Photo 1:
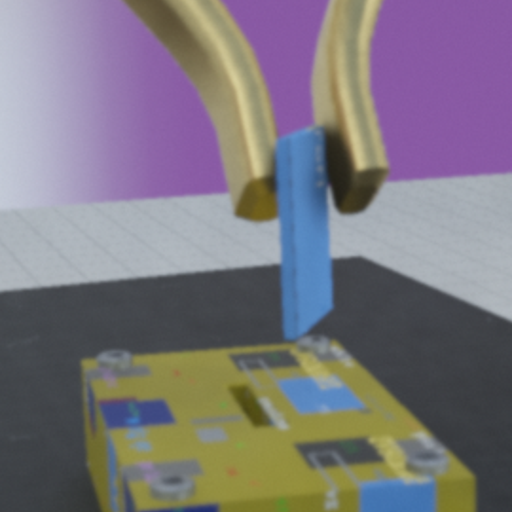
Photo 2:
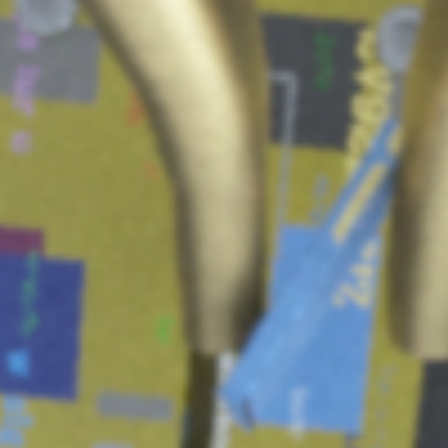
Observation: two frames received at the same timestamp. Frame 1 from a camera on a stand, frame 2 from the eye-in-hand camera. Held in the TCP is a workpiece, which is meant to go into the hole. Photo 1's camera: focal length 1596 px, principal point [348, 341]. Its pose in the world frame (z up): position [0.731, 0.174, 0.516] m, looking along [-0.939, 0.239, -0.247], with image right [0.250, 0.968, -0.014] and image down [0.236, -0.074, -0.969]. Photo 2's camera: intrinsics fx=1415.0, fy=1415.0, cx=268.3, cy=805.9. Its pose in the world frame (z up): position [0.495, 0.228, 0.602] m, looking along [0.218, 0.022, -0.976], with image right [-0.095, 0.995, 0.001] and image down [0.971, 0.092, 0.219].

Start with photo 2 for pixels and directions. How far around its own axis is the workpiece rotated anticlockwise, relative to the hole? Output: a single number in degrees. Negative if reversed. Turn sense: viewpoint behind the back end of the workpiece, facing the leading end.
-27
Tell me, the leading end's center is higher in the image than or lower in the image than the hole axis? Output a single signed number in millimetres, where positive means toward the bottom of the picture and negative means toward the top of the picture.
-0.8
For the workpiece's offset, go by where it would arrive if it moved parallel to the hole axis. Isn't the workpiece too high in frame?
Yes
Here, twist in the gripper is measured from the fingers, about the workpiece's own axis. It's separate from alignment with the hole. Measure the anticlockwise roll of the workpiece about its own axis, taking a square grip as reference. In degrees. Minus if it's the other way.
-32
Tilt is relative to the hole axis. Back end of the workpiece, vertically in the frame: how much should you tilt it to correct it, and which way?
2°, down
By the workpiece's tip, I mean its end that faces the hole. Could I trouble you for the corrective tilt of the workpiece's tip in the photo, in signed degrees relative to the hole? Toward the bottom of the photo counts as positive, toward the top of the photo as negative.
-2°
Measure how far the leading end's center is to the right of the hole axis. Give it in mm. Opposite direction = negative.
10.8
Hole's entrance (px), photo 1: [250, 403]
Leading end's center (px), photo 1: [309, 323]
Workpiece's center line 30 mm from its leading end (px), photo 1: [302, 143]
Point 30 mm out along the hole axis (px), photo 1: [245, 225]
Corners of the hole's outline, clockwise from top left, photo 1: [226, 384], [247, 382], [277, 424], [255, 426]
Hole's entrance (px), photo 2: [204, 342]
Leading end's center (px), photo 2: [307, 322]
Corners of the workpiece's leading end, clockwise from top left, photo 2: [365, 208], [383, 220], [251, 432], [233, 420]
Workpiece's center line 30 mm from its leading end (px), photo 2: [313, 267]
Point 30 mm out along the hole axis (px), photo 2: [190, 308]
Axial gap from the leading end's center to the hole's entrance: 12.5 mm
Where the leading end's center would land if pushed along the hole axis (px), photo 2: [304, 335]
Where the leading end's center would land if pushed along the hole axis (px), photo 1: [310, 395]
